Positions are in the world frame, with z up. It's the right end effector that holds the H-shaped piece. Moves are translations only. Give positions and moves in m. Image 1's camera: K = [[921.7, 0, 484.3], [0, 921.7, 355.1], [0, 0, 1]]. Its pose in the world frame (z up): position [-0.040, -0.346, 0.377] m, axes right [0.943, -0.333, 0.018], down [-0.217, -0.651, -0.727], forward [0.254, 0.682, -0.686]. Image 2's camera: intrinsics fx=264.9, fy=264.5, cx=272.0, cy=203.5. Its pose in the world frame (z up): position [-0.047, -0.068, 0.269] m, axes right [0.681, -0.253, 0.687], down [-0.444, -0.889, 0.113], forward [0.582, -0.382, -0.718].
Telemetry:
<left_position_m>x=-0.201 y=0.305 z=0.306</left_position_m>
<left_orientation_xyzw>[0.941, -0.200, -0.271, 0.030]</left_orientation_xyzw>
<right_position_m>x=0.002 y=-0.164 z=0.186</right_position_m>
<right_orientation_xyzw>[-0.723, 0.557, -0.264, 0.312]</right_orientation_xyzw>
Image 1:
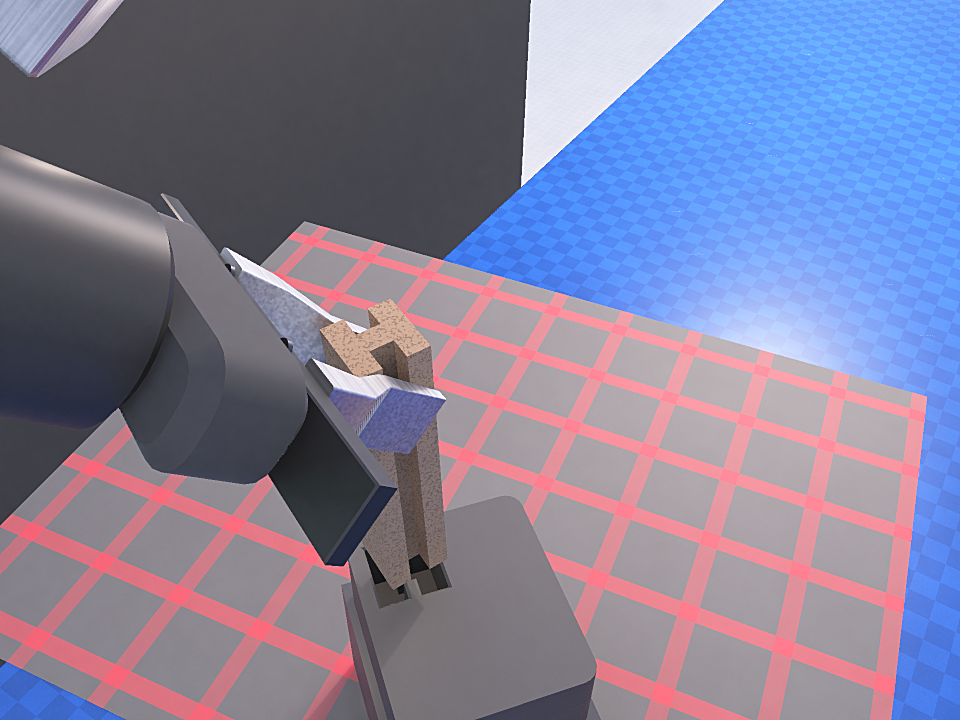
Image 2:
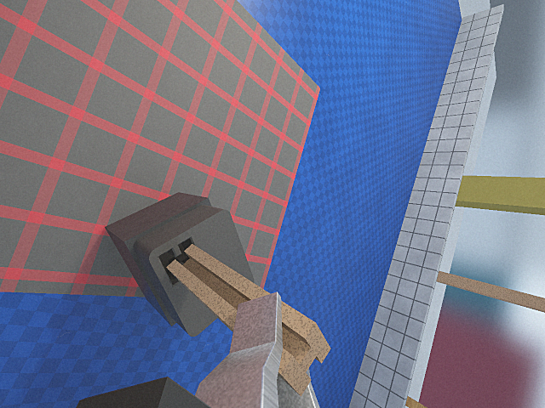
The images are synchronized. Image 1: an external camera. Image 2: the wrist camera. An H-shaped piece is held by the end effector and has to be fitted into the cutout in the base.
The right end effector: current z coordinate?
0.186
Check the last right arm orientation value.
[-0.723, 0.557, -0.264, 0.312]
